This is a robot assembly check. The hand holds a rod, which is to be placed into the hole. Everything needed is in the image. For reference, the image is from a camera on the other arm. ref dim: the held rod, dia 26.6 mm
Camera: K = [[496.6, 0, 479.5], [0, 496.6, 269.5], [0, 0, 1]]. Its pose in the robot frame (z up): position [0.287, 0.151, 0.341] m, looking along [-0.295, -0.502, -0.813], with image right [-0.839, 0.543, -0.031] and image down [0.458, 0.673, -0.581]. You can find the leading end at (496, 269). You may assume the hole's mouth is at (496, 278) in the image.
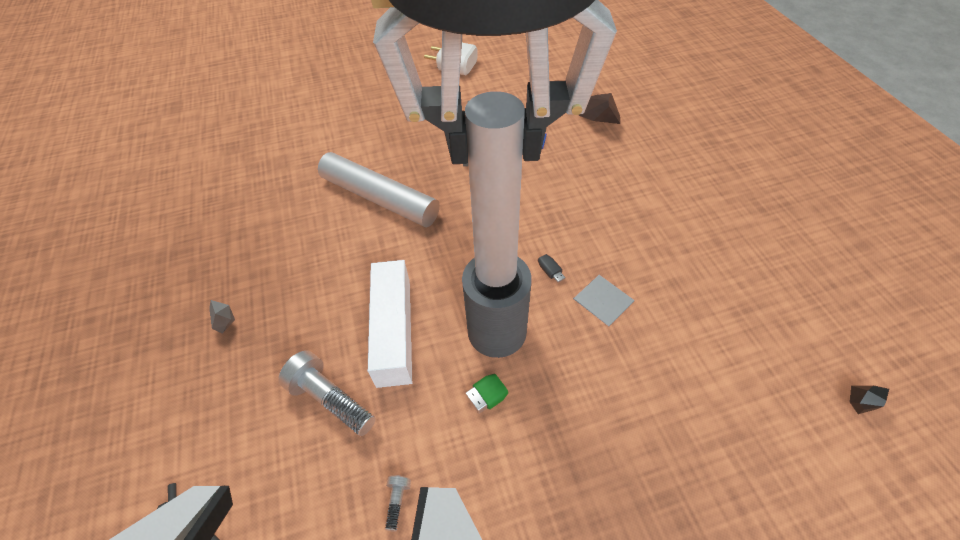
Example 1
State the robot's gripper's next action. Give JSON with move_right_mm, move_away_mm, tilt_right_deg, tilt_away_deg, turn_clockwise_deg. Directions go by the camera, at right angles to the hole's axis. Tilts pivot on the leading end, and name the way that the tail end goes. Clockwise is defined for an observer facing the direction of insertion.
{"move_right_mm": 0.4, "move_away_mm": -1.0, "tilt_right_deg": 0, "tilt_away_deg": 0, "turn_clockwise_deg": 0}
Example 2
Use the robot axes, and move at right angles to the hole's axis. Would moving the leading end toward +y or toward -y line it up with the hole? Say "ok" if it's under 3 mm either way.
ok
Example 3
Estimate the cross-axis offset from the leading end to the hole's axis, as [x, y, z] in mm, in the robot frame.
[0.2, 1.1, 0.0]
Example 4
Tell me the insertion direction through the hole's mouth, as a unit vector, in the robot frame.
[0.00, 0.00, -1.00]
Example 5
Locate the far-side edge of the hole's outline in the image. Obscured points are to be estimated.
(496, 260)
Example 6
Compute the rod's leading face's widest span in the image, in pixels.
41
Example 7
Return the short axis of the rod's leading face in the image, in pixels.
33
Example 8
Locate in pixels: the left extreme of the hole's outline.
(474, 278)
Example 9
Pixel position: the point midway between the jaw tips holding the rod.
(494, 151)
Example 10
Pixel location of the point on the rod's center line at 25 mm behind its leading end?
(495, 245)
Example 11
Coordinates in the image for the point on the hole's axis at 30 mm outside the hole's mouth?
(496, 250)
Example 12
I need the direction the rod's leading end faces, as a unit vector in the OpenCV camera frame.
[0.03, 0.58, 0.81]
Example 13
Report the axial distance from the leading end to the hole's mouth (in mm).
8.0
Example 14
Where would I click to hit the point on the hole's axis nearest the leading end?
(496, 271)
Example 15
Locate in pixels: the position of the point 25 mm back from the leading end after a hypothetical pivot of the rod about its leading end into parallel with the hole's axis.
(495, 245)
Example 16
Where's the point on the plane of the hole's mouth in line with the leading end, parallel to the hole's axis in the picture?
(496, 276)
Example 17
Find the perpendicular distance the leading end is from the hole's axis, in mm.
1.1
